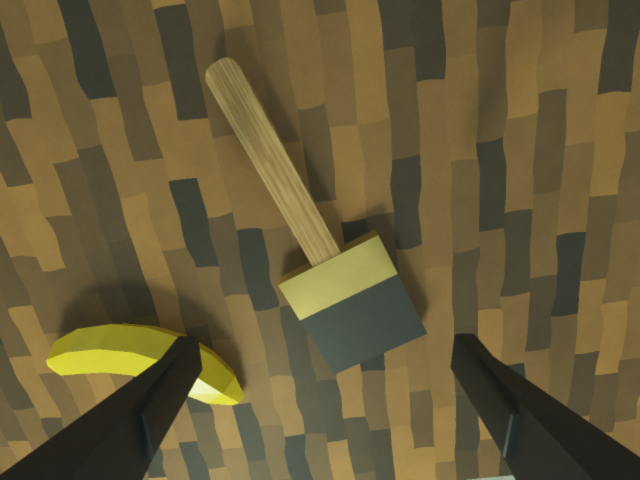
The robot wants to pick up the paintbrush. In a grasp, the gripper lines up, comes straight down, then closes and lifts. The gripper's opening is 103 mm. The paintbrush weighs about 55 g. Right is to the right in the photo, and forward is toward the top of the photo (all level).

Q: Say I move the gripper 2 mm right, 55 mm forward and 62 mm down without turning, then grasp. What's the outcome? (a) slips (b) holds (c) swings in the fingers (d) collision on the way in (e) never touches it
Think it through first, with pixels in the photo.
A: Open fingertips: [236, 198] and [420, 196]
Their height above the table: 6 mm
Way in: clear.
The fingers overlap it by 6 mm from their tips.
Width at the pads: 22 mm
Once gripped, the pads press on it head-on.
Weight: about 55 g
Center of mass: [329, 261], 43 mm horizontally from the middle of where it's gripped
The pads can hold that.
Answer: b
